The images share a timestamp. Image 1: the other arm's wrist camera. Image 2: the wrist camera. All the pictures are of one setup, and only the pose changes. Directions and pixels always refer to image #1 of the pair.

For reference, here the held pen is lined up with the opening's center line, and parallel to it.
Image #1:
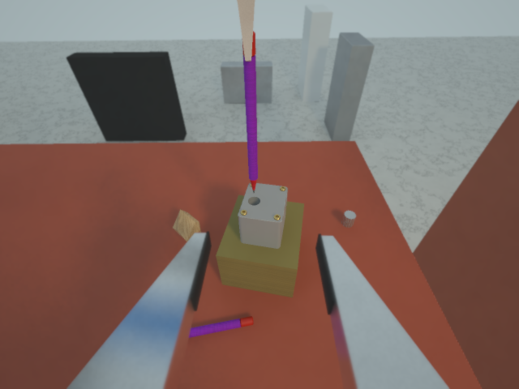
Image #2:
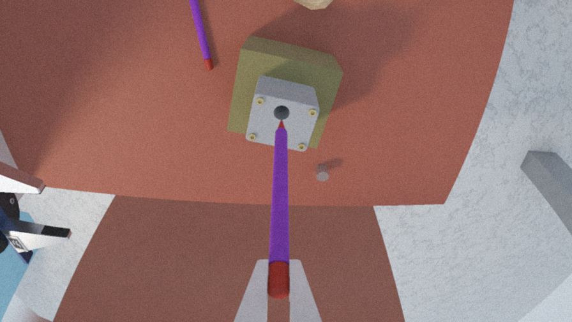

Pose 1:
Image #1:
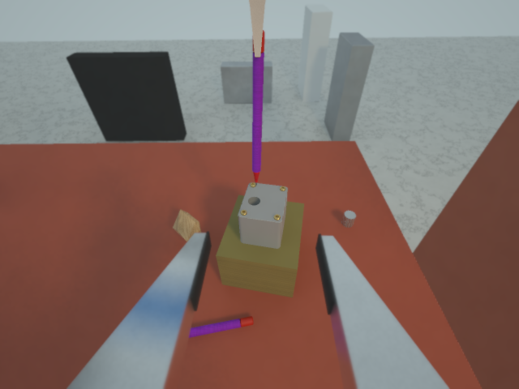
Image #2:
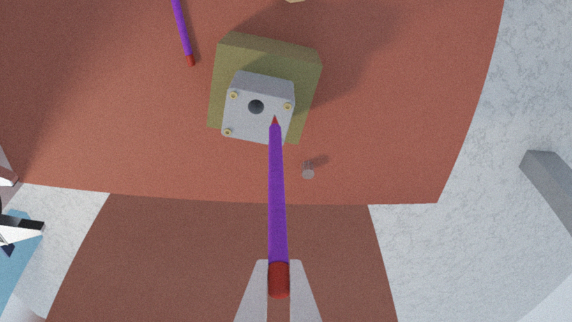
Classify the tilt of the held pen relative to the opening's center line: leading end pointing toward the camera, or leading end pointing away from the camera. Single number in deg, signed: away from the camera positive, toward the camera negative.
-2

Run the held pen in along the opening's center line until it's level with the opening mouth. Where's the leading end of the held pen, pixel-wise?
(256,191)

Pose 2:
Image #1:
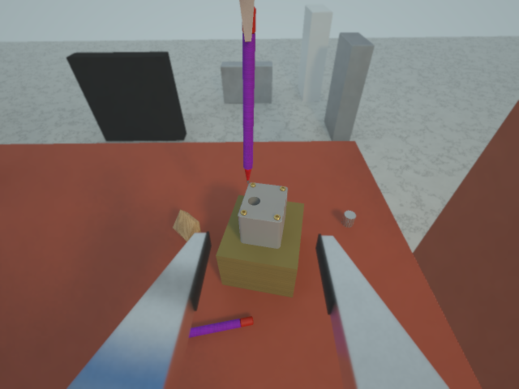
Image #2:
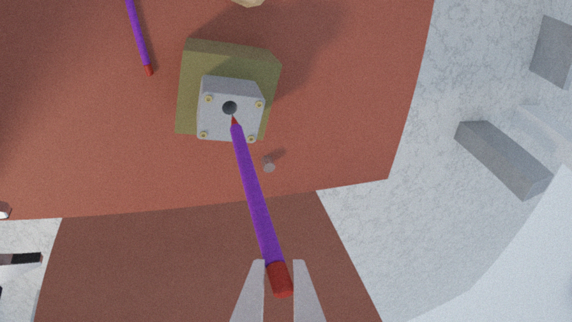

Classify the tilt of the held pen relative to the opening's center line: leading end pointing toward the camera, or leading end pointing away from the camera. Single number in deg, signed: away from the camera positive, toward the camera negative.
-1

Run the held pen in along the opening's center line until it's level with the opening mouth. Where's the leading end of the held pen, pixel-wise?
(248,201)

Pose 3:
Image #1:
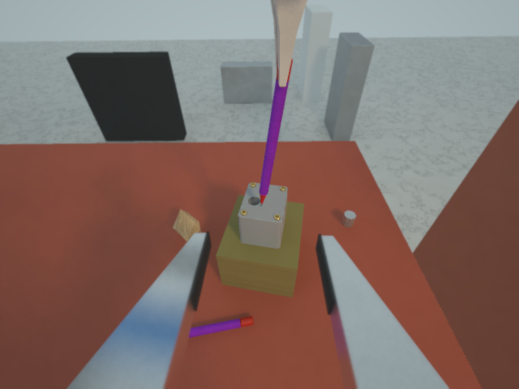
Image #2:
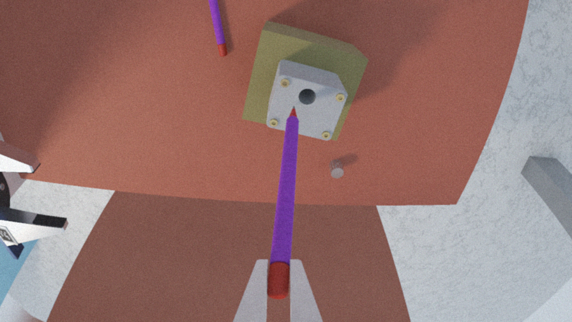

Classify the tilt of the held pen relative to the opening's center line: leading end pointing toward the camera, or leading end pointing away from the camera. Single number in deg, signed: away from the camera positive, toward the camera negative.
4

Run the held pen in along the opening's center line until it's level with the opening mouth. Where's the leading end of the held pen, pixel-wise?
(261,207)

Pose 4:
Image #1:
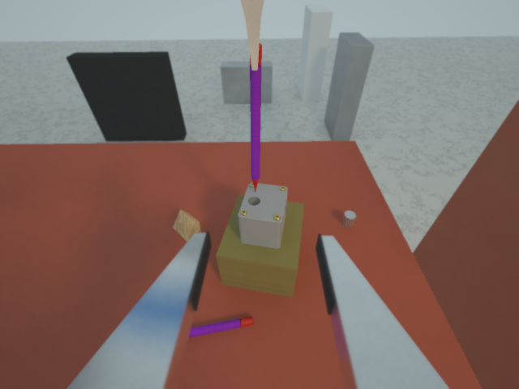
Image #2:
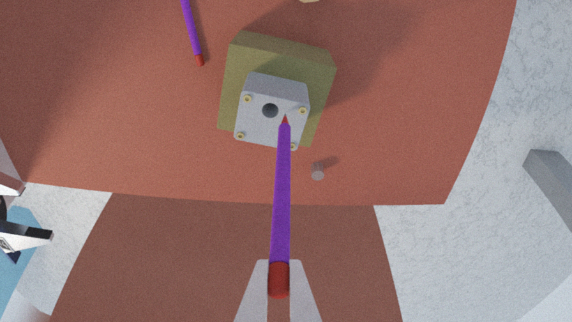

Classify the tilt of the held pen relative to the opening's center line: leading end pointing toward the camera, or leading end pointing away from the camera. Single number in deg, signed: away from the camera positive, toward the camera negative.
1

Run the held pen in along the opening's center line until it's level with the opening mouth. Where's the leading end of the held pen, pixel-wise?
(255,193)
